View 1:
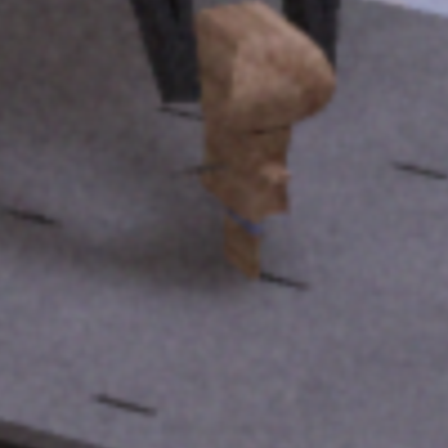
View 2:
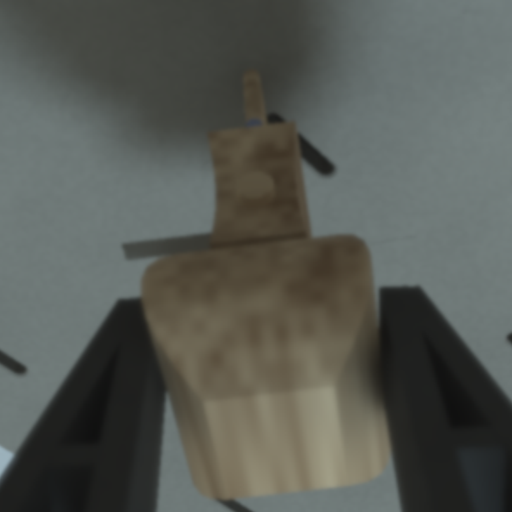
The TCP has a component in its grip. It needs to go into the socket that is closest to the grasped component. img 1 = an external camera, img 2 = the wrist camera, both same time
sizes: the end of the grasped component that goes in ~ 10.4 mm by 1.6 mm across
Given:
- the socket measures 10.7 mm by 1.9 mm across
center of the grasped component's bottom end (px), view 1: (241,267)
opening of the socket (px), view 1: (280,280)
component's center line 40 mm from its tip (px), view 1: (249,34)
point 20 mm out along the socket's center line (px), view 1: (282,165)
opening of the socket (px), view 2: (299,146)
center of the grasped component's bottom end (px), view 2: (256,108)
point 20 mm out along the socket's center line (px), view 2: (309,285)
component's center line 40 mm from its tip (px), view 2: (277,421)
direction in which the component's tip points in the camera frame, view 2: [-0.05, -0.71, 0.71]
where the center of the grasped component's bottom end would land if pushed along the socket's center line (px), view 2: (256,105)
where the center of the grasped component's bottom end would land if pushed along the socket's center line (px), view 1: (241,269)
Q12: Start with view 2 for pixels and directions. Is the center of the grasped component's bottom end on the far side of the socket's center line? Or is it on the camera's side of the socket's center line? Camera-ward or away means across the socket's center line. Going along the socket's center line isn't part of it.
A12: camera's side
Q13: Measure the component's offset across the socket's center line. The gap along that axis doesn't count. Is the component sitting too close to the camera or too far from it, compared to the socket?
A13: Too close
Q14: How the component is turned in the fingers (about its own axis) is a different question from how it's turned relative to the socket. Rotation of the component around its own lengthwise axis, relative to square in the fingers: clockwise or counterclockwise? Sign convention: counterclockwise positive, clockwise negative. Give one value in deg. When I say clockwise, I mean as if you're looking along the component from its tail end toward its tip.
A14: 5
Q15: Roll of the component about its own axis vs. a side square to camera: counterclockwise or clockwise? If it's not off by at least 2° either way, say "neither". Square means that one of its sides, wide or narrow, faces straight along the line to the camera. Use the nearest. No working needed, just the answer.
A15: counterclockwise
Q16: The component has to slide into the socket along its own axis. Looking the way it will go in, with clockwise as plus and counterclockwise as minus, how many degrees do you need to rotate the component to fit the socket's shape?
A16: -34°
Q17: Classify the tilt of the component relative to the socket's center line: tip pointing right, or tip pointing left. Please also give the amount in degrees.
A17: left, 1°
